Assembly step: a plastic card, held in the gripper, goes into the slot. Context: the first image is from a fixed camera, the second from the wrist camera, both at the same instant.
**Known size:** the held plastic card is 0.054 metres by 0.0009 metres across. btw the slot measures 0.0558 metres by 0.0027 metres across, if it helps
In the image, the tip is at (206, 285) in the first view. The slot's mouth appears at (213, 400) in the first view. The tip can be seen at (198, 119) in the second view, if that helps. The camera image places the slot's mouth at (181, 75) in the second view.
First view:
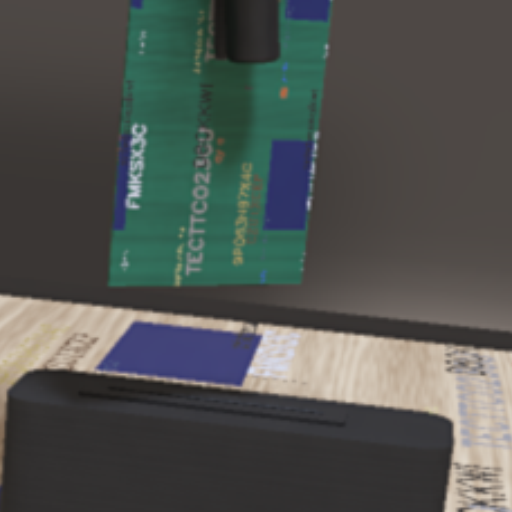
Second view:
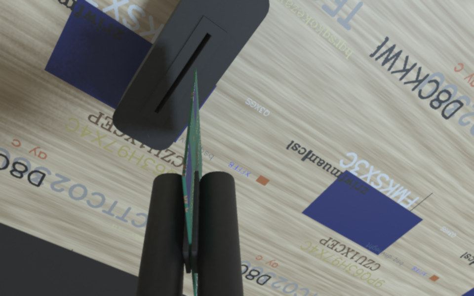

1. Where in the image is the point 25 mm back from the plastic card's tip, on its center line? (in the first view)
(216, 182)
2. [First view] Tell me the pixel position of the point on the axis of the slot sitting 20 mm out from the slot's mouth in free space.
(221, 324)
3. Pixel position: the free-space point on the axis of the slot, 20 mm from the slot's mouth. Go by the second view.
(178, 89)
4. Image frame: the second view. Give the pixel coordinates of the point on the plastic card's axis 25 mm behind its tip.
(197, 145)
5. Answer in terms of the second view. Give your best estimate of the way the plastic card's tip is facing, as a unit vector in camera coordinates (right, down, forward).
[-0.05, -0.53, 0.85]
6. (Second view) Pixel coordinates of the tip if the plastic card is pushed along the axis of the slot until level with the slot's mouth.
(200, 94)
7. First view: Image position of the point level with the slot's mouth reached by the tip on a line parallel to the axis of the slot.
(194, 412)
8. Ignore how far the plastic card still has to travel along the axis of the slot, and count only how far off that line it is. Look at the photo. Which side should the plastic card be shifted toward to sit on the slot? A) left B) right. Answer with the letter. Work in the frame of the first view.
B
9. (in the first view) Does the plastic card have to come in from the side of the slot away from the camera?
No
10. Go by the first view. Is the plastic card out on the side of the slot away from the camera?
No
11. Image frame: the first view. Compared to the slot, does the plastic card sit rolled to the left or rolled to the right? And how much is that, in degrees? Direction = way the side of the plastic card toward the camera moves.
36 degrees right
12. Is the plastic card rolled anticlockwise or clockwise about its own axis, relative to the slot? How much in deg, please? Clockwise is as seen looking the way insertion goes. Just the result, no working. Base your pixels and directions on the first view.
36 degrees anticlockwise
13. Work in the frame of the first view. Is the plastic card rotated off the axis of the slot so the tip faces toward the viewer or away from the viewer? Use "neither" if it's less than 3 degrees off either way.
neither
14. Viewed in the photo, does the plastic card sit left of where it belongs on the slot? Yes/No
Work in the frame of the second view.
No
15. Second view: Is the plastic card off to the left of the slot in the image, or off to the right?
It's off to the right.
